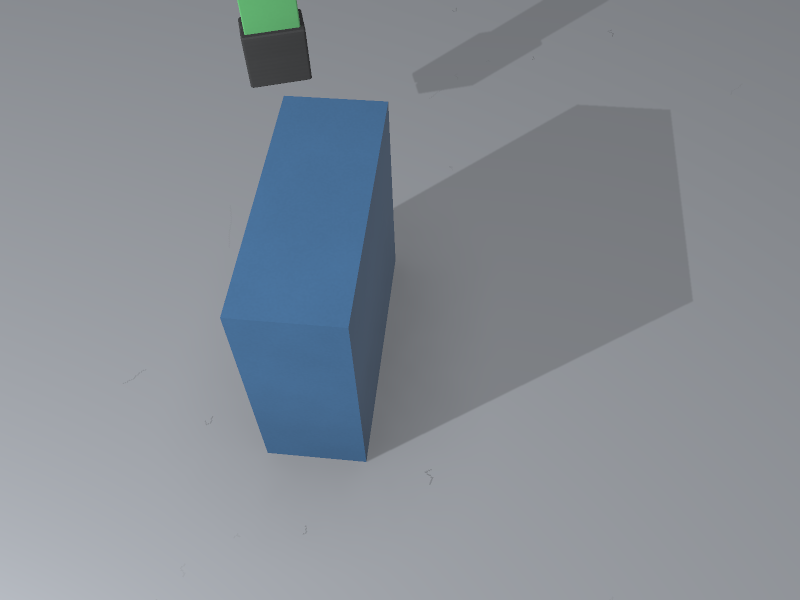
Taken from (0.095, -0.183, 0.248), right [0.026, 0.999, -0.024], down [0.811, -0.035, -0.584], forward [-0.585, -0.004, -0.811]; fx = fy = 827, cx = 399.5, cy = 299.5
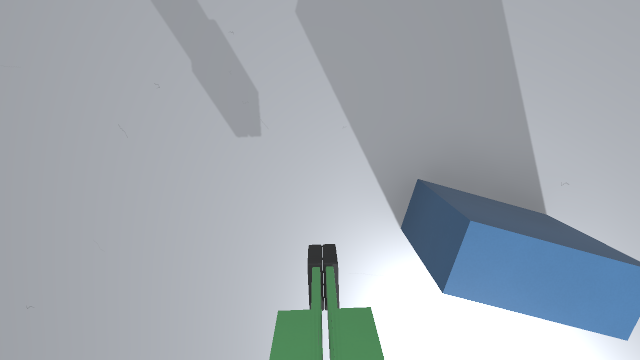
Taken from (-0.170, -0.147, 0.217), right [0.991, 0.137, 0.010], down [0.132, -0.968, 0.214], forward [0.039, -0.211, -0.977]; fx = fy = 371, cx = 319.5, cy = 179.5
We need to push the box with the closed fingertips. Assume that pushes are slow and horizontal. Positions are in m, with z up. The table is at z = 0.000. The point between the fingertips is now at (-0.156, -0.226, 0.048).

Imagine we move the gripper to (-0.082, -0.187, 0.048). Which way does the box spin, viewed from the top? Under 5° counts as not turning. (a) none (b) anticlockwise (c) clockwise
c

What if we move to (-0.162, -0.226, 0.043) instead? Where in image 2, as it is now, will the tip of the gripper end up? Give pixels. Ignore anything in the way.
(311, 259)

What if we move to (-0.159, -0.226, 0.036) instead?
(315, 254)

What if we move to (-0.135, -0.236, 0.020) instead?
(355, 264)
